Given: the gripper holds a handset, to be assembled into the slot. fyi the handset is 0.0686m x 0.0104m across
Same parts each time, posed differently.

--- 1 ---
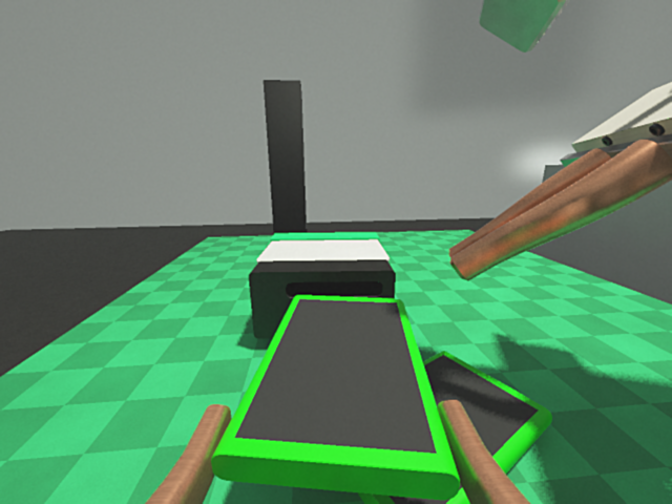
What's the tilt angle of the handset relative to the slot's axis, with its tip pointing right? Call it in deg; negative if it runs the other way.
6

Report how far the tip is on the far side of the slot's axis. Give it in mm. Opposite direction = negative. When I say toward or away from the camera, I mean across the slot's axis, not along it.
-2
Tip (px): (347, 304)

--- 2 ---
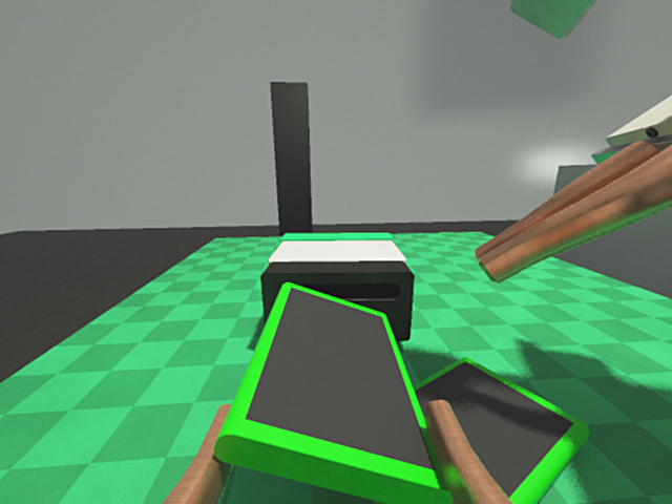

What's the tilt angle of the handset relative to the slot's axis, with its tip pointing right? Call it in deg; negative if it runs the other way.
-1
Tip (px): (334, 305)
